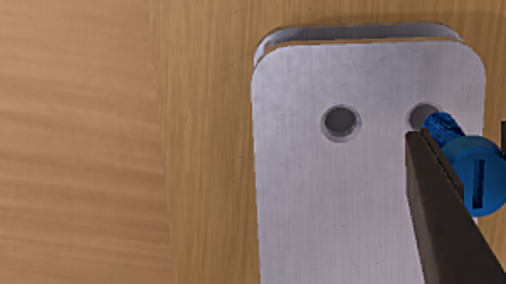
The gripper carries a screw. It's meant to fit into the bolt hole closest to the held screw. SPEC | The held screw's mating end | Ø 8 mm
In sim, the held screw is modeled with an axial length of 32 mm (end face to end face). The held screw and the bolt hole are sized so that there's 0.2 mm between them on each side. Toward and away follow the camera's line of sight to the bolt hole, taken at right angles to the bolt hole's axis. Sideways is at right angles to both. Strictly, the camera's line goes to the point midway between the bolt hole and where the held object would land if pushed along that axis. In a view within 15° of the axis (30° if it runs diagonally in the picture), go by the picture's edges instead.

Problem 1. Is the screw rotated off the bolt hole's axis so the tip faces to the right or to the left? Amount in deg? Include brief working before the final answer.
Tip at (438, 126)
30 mm back along its center line: (476, 180)
If it were straight, that would be at (471, 184)
The difference has a component of 5.6 px to the right
At about 5.18 px/mm, that's 5.6 / 5.18 = 1.1 mm
Its tail end leans asin(1.1 / 30) = 2° that way, so its tip points to the left
Answer: 2° left

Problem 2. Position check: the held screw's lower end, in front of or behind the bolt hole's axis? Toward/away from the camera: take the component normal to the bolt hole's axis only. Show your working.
Tip at (438, 126), bolt hole at (425, 121)
Gap along the axis ≈ 14.9 mm
Pushed straight in, it lands at (425, 104)
Its miss has a component of 14.6 px toward the viewer
Scale that way ≈ 3.6 px/mm
Offset = 14.6 / 3.6 = 4.1 mm
Answer: in front

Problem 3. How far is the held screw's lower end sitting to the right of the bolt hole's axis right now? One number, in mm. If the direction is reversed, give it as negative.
2.0

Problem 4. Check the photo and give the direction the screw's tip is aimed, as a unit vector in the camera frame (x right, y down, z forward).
[-0.06, -0.29, 0.96]

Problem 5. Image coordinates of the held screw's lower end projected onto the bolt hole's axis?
(438, 144)

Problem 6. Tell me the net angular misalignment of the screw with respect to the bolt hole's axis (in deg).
2

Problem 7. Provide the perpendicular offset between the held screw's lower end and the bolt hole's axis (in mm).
4.6
